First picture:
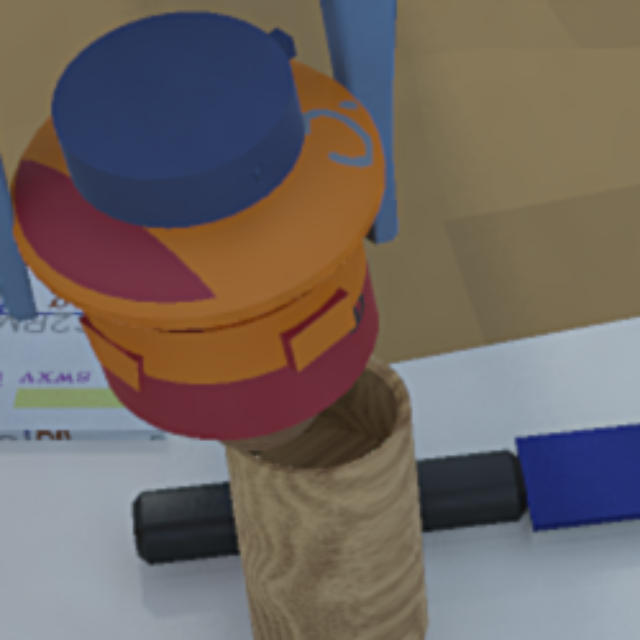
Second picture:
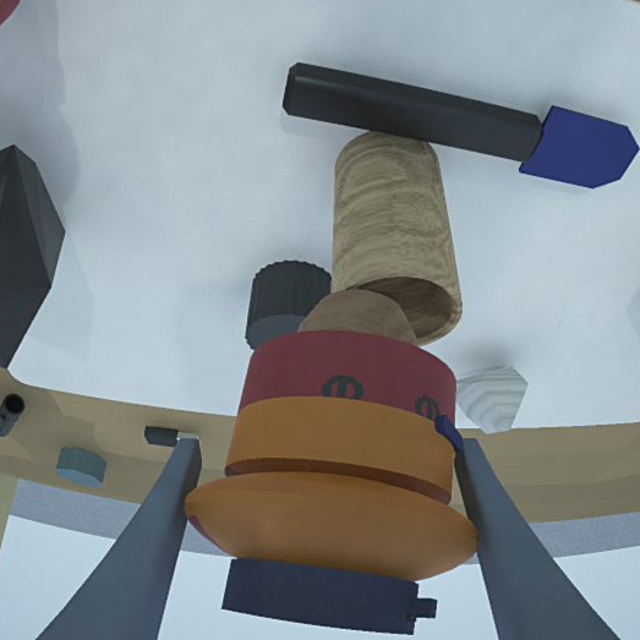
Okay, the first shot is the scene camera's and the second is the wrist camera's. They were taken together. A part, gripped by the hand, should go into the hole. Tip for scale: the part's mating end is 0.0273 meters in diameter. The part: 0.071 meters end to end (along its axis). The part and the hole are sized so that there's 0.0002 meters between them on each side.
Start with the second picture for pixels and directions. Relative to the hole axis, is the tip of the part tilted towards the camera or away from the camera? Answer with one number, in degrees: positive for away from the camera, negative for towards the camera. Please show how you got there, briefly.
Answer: If it were straight, the part would be seen about 54° from end-on
It's seen about 59° from end-on
Its tail end leans 59 - 54 = 5° away from the camera, so its tip points towards the camera
=> -5
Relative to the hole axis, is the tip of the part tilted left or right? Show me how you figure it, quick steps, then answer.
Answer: Tip at (360, 313)
50 mm back along its center line: (332, 524)
If it were straight, that would be at (361, 522)
The difference has a component of 30.3 px left
At about 5.2 px/mm, that's 30.3 / 5.2 = 5.8 mm
Its tail end leans asin(5.8 / 50) = 7° that way, so its tip points right
=> right
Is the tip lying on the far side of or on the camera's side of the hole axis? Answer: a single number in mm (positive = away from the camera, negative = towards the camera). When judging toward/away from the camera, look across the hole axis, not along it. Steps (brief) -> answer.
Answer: The second picture: tip at (360, 313), hole at (396, 315)
The first picture: tip at (259, 404), hole at (315, 408)
Let g be the gap along the axis, d the offset away from the second picture's camera, and s the offset to the right in the second picture
s ≈ -8.6 mm
In the second picture it looks -1.0 mm out along the axis: 0.82 g + 0.58 d + 0.02 s = -1.0
In the first picture it looks 1.6 mm out along the axis: 0.74 g - 0.64 d + 0.21 s = 1.6
Solving: g = 1.5 mm, d = -3.6 mm
=> -3.6
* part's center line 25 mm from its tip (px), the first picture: (231, 304)
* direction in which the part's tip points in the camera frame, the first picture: [0.03, 0.59, 0.81]
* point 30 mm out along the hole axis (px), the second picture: (402, 428)
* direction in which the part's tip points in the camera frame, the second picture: [0.14, -0.73, 0.67]
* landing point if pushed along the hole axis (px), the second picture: (360, 308)
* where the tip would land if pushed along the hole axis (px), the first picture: (260, 411)
